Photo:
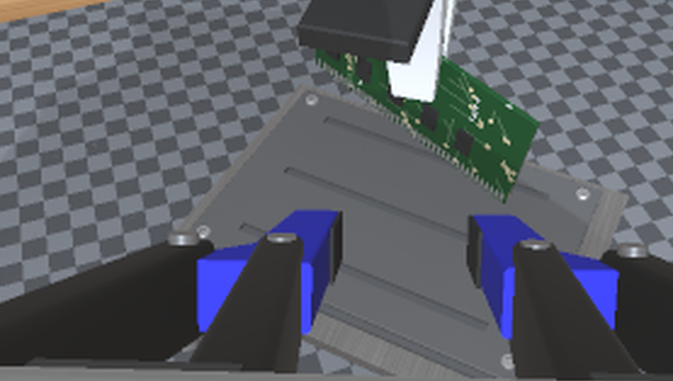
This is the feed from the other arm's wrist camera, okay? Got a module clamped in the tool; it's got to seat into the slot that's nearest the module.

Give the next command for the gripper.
Swing the module's back end 7° left and 6° away from the camera, pivoting on its lower end. Turn it 14° counterclockwise, as seen from its back end. Move the module 8.8 mm right. Then push it straight in.
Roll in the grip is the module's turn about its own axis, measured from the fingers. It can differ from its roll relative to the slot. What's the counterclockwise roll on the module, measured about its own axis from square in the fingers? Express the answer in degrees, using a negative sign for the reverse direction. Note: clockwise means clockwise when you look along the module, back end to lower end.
-25
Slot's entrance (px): (432, 156)
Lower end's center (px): (407, 129)
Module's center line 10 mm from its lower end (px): (410, 110)
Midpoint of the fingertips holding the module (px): (420, 80)
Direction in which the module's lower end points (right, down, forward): [-0.11, 0.55, 0.83]
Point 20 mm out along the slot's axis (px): (433, 115)
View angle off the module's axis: 40°
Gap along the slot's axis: 12.7 mm
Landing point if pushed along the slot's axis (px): (406, 155)
